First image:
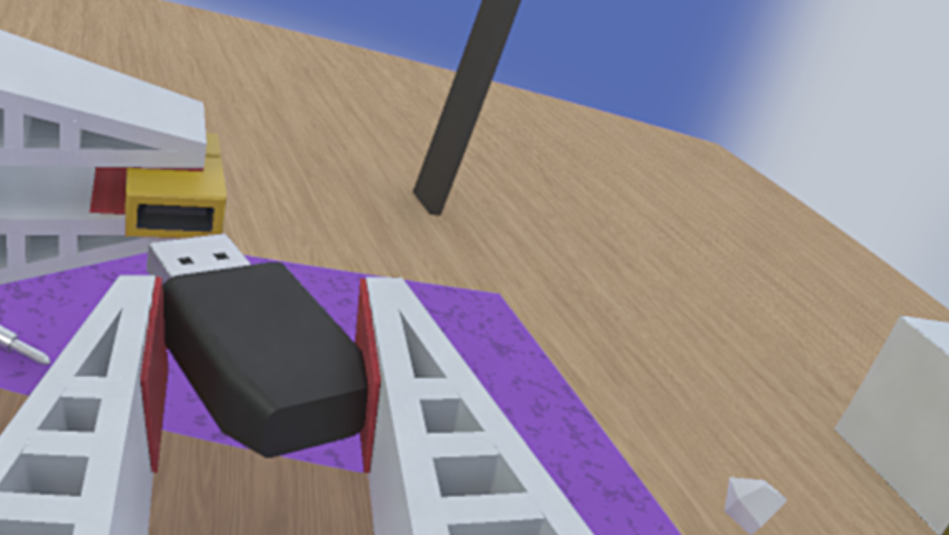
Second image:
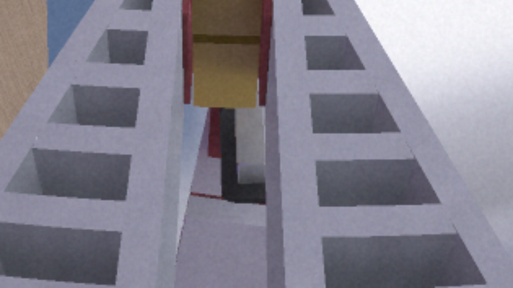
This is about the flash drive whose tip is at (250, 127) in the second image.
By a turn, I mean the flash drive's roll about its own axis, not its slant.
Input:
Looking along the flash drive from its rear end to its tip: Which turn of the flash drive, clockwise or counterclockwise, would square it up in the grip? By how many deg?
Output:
counterclockwise, 9 degrees

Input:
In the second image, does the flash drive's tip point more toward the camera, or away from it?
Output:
toward

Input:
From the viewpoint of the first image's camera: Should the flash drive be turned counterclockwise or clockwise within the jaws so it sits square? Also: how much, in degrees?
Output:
counterclockwise, 9 degrees
